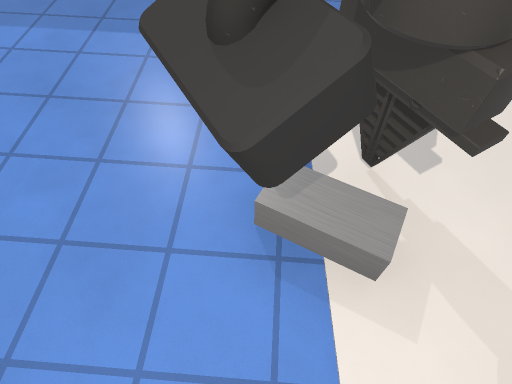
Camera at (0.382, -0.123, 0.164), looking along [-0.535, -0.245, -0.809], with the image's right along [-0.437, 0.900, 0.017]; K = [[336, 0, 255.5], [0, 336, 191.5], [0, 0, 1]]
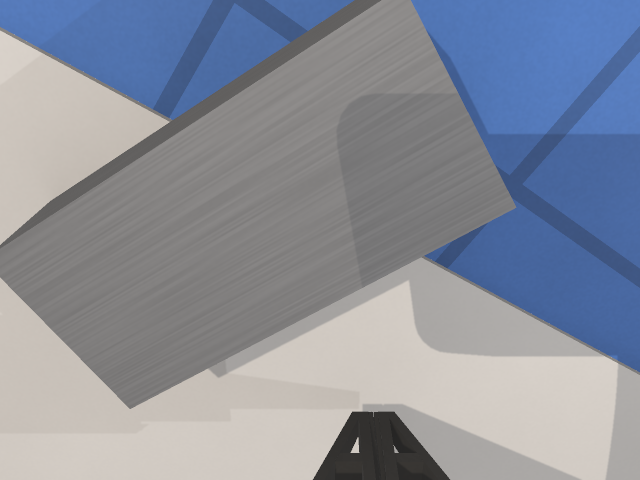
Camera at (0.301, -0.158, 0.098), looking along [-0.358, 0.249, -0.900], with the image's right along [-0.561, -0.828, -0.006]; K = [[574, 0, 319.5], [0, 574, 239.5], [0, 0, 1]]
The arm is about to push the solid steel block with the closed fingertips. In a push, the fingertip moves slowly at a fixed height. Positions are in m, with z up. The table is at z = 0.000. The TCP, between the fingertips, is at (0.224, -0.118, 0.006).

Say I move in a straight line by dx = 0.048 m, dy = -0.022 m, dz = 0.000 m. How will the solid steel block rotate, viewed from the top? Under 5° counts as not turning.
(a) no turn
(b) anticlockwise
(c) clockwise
b

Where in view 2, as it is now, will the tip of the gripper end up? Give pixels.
(333, 185)

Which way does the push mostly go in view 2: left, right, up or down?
up

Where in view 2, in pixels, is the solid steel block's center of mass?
(252, 203)

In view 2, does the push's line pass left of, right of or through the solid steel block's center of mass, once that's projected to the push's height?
Right of it

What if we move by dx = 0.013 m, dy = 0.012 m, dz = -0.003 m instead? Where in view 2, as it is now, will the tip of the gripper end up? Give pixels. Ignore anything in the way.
(291, 397)

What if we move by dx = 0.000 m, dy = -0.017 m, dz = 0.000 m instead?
(442, 385)

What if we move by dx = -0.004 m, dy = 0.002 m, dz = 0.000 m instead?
(376, 435)
